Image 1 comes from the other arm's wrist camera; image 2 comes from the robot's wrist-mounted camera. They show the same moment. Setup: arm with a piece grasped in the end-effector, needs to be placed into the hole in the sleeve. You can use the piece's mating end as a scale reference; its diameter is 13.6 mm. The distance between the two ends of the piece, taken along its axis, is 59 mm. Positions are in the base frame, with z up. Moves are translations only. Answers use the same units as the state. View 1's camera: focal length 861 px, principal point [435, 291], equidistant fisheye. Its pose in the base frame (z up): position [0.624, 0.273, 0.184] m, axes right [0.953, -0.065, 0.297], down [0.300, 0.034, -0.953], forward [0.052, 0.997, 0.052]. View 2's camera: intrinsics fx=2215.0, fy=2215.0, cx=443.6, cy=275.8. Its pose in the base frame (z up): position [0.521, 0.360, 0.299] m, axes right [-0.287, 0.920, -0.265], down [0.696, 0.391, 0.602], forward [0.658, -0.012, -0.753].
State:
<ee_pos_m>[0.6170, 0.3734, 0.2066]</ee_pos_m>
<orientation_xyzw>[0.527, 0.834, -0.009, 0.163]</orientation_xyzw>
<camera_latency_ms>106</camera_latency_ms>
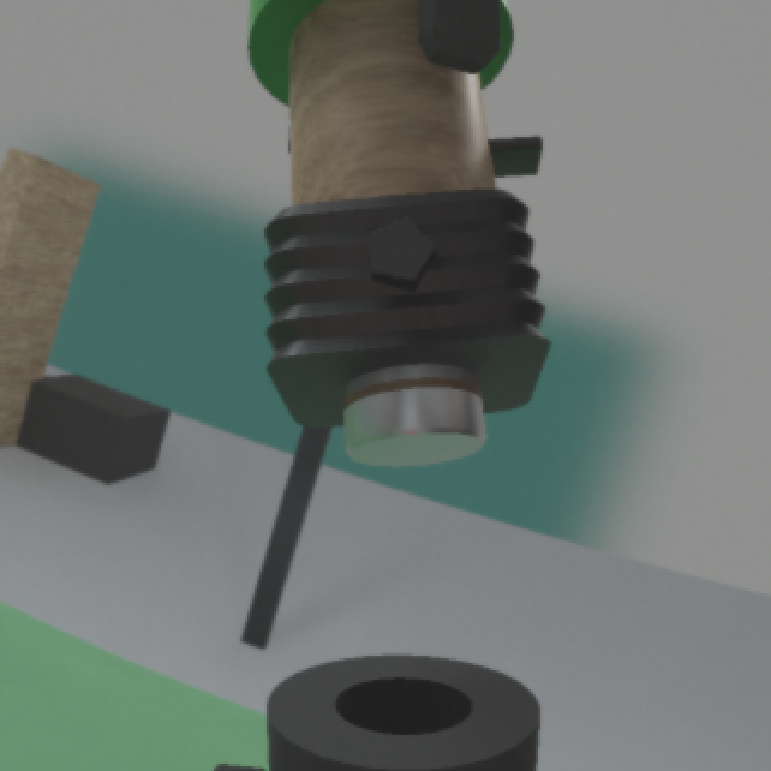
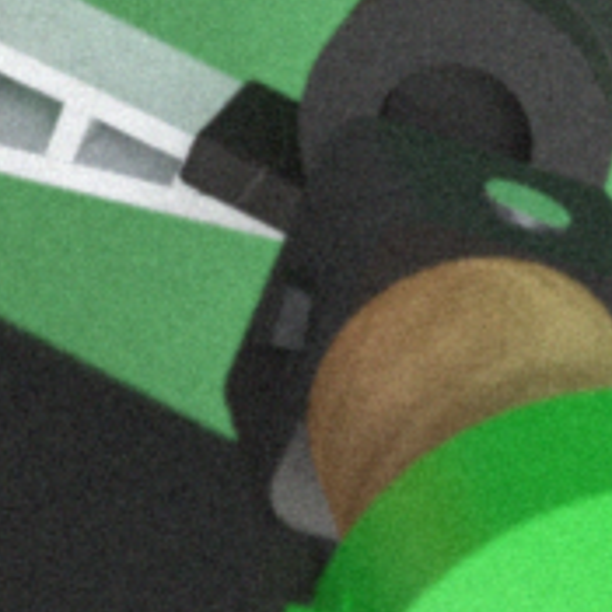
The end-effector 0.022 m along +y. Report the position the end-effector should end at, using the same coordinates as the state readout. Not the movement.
[0.6170, 0.3954, 0.2066]
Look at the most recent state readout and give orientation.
[0.527, 0.834, -0.009, 0.163]
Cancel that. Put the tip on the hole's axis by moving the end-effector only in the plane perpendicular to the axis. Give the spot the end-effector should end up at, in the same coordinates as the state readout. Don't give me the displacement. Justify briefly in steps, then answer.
Now at [0.6170, 0.3734, 0.2066]
Move by [-0.0008, -0.0013, -0.0002]
x: 0.6170 - 0.0008 = 0.6162
y: 0.3734 - 0.0013 = 0.3721
z: 0.2066 - 0.0002 = 0.2064
So: [0.6162, 0.3721, 0.2064]
